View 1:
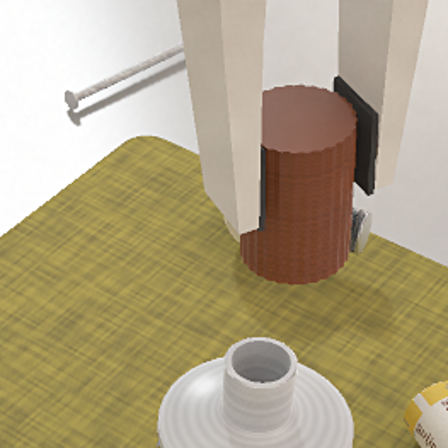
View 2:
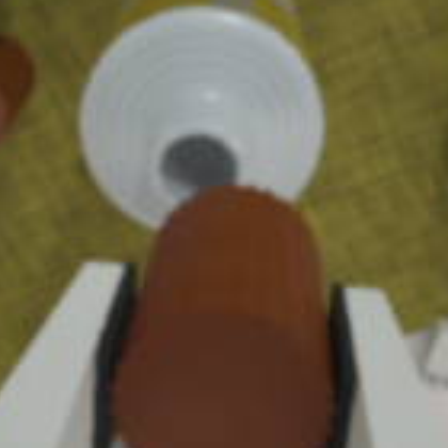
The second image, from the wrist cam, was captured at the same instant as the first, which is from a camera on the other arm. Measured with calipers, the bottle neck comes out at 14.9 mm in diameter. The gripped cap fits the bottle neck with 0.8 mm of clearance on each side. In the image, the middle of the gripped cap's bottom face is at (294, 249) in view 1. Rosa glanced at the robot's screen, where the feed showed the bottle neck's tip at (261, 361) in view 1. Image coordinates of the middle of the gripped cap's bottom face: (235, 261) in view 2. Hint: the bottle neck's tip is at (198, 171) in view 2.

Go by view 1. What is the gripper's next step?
Swing the gripped cap's rear end 4° to the right, pivoting on its leading end. Shift the gripped cap 4.5 mm to the left and 3.0 mm nearer to the camera. Then slide it straight on.
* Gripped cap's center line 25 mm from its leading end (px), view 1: (297, 138)
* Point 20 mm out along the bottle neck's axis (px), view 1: (267, 286)
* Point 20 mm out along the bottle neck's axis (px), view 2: (193, 232)
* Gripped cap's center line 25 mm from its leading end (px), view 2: (224, 380)
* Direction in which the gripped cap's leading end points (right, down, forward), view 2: [0.06, -0.33, 0.94]
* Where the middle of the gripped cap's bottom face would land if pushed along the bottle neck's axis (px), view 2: (234, 172)
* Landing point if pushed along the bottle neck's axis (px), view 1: (284, 353)
